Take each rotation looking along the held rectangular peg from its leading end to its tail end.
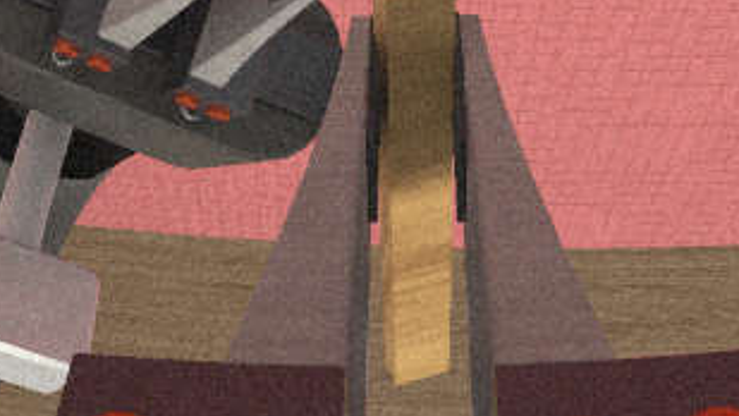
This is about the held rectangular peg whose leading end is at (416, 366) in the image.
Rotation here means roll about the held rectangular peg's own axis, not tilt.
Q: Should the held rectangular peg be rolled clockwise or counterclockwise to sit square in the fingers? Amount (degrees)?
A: 20 deg counterclockwise
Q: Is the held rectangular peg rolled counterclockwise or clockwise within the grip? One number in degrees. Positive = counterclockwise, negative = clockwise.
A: -20
